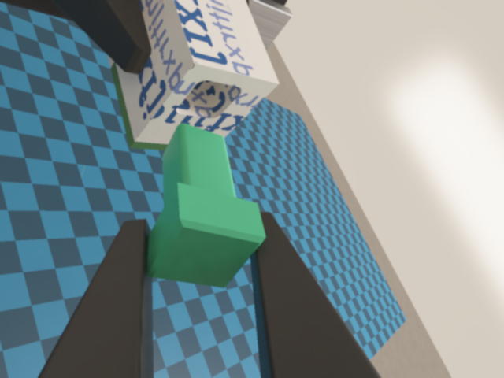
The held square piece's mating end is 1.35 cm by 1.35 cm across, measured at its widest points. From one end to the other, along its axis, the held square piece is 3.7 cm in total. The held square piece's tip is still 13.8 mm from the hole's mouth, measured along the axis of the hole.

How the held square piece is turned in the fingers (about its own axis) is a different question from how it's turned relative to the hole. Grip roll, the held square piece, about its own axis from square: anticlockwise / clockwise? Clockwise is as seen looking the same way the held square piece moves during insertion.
Clockwise
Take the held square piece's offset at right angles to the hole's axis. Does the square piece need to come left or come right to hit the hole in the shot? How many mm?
Right, 8.1 mm
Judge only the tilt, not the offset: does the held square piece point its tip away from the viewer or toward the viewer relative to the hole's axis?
Away
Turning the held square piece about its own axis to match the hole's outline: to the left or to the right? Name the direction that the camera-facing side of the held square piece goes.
Right
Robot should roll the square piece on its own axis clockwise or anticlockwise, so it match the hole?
clockwise
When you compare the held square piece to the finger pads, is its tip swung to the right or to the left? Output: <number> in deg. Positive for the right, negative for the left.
-3
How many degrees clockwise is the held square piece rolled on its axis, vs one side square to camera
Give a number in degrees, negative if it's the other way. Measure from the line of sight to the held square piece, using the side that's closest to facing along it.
28
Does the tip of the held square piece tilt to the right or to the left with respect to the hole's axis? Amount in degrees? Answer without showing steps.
Right, 5°
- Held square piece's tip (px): (193, 148)
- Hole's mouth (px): (209, 100)
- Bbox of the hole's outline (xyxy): [173, 78, 245, 119]
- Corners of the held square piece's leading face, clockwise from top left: (179, 121), (226, 137), (205, 172), (160, 159)
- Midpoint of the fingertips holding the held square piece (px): (199, 221)
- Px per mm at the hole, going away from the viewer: 2.0
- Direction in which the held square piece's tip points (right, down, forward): [-0.17, -0.69, 0.70]
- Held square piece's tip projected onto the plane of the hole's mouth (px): (180, 106)
